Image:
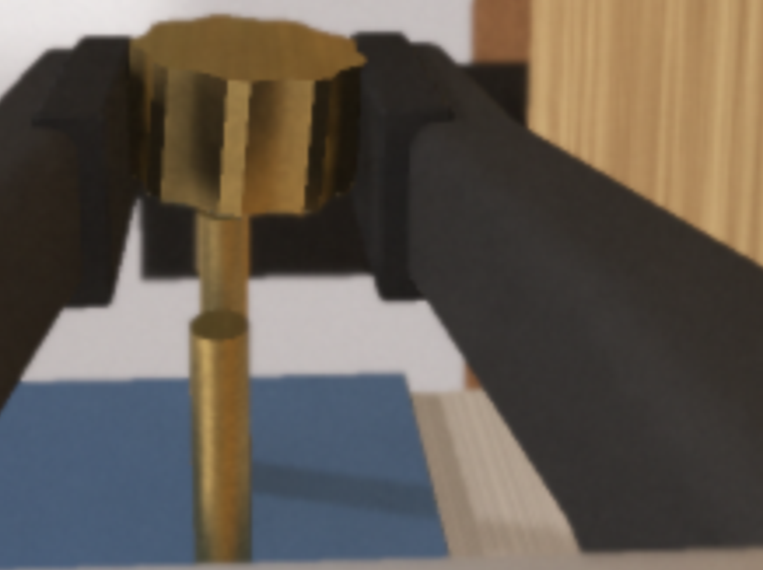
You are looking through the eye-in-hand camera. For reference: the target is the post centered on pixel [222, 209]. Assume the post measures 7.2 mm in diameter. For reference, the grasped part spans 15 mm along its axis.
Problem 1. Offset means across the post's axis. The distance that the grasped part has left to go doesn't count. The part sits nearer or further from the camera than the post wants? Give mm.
Nearer, 32 mm.
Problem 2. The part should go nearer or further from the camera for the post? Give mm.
Further, 32 mm.
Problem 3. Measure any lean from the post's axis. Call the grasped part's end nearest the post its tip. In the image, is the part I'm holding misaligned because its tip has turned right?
No
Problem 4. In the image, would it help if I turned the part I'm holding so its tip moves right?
Yes
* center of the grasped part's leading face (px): [240, 171]
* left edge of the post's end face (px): [197, 210]
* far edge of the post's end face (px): [222, 199]
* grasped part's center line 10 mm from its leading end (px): [246, 86]
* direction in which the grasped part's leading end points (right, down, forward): [-0.08, 0.97, 0.24]
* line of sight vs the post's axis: 66°
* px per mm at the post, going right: 7.1
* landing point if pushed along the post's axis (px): [242, 321]
